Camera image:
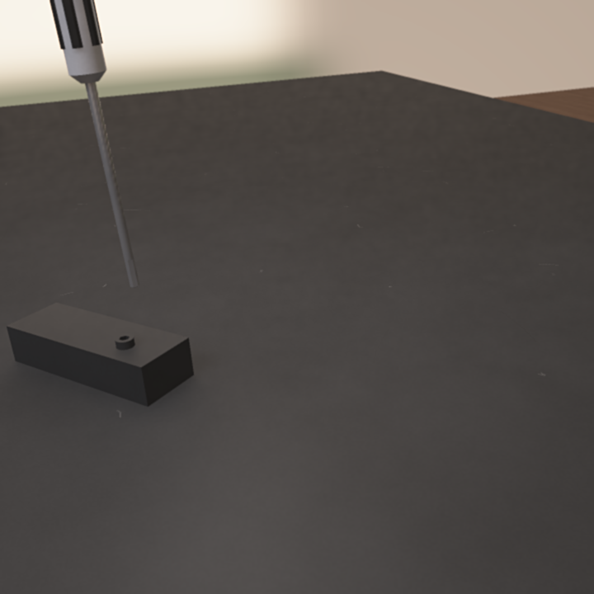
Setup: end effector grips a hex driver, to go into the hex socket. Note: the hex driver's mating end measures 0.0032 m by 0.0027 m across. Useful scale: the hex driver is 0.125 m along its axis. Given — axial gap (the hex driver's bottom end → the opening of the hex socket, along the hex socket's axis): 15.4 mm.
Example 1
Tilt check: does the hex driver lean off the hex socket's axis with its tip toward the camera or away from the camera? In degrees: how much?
Away, 1°
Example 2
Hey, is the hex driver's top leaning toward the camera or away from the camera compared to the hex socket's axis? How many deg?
Toward, 1°
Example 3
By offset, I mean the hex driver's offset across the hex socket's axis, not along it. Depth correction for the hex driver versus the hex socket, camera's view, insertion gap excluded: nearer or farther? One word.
nearer
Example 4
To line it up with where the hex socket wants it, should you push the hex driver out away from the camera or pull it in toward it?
Pull in
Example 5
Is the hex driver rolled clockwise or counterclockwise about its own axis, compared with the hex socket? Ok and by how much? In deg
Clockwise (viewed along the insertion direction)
Hard to tell from this view: somewhere between 21° clockwise and 27° counterclockwise. A closer look or another angle would help.
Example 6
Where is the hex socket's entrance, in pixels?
[124, 338]
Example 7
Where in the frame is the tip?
[135, 286]
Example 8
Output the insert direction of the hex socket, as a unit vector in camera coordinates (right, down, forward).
[0.06, 0.91, 0.40]
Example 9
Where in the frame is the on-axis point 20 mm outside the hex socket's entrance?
[114, 282]
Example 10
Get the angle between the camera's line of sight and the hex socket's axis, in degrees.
65°
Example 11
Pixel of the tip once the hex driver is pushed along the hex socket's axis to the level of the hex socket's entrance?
[142, 327]
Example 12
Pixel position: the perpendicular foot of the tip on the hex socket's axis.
[116, 296]
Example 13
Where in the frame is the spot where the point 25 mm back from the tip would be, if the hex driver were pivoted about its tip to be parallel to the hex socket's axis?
[122, 214]
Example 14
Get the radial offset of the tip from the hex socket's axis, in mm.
8.9 mm
